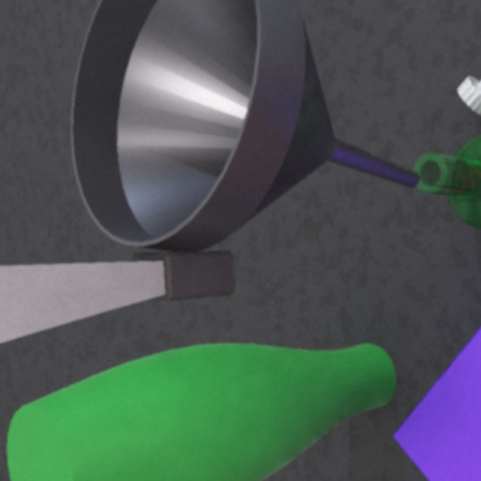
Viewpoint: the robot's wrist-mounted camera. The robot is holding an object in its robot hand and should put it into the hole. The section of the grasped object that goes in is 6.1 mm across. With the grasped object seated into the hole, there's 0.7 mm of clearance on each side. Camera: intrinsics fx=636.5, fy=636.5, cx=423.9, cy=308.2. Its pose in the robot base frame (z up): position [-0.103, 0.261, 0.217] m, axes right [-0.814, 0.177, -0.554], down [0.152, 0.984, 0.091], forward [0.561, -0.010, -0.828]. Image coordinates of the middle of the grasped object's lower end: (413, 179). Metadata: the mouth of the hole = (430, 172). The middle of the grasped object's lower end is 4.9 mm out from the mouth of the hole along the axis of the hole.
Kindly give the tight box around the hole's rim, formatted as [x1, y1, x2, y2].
[419, 160, 440, 185]
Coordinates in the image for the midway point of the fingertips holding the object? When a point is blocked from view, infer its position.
(207, 98)
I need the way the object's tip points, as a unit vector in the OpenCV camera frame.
[0.58, 0.06, 0.81]
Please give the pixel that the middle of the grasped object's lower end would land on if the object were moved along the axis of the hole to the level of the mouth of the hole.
(422, 180)
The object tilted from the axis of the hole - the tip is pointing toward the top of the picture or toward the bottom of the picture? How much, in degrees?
8° down
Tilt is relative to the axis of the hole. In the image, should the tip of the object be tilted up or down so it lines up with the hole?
up
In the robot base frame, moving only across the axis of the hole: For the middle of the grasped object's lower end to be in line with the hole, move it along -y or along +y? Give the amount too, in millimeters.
1.6 mm -y
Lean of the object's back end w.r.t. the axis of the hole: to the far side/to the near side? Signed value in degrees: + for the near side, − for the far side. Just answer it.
-4
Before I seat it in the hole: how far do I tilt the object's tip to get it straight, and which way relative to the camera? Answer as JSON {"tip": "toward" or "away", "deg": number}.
{"tip": "away", "deg": 4}
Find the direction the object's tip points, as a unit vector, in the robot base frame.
[-0.01, 0.15, -0.99]
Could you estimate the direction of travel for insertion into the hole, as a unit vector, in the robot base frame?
[0.00, 0.00, -1.00]
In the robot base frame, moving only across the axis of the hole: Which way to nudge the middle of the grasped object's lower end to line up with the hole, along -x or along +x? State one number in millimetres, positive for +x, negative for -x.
-3.2
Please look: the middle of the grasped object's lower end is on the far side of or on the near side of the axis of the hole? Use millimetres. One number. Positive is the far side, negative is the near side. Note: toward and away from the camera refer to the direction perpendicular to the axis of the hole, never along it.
2.4
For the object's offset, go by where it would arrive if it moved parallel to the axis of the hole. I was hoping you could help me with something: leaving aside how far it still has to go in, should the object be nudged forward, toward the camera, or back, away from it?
forward
